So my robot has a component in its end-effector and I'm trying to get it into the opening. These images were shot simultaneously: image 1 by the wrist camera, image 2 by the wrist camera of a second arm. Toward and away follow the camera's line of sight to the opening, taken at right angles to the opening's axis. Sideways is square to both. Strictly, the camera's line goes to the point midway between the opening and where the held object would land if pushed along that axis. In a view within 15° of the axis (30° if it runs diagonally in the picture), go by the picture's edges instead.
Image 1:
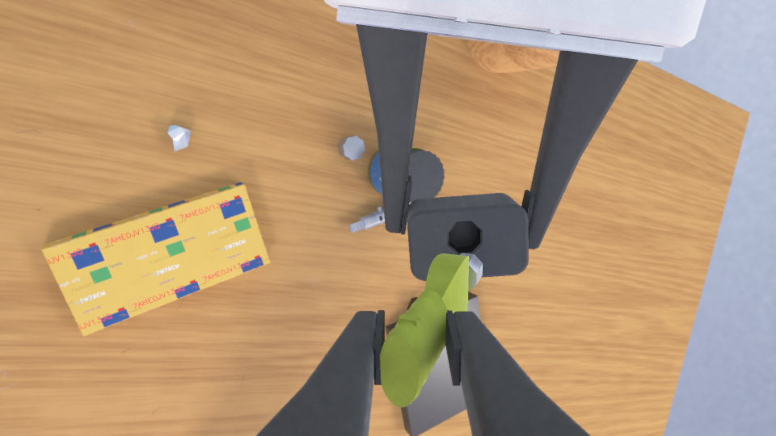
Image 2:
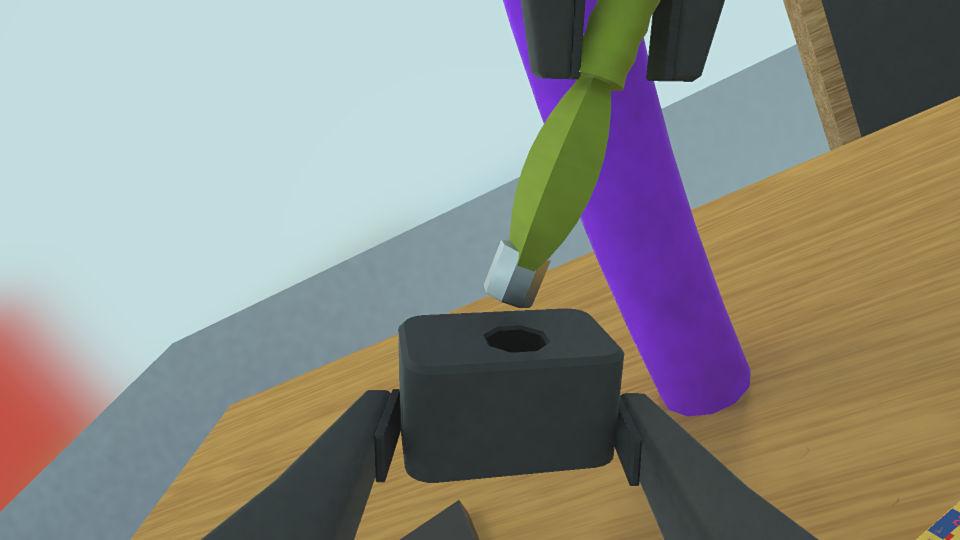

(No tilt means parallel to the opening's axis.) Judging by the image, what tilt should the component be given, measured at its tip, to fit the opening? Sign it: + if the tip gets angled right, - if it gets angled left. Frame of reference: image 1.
-19°

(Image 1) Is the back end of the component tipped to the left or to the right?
left

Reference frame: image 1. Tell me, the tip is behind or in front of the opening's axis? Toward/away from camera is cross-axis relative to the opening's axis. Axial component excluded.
Behind

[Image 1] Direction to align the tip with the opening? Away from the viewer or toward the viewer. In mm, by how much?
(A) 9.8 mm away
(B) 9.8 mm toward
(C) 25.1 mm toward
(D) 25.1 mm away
B
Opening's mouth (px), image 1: (464, 238)
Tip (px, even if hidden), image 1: (468, 266)
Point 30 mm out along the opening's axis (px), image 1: (475, 260)
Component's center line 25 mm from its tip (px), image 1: (452, 290)
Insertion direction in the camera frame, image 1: [0.03, -0.22, 0.97]
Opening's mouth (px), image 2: (516, 338)
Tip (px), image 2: (506, 297)
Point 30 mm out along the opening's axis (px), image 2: (522, 208)
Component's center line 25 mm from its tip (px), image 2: (546, 199)
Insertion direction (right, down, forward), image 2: [-0.02, 0.95, 0.31]
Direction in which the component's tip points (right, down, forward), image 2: [-0.35, 0.91, 0.22]
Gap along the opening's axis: 6.0 mm
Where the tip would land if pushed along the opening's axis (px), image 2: (505, 320)
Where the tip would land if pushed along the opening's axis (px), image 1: (466, 262)

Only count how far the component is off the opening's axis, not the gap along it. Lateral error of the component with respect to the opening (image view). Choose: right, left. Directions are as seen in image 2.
Left

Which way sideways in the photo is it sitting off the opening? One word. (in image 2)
left
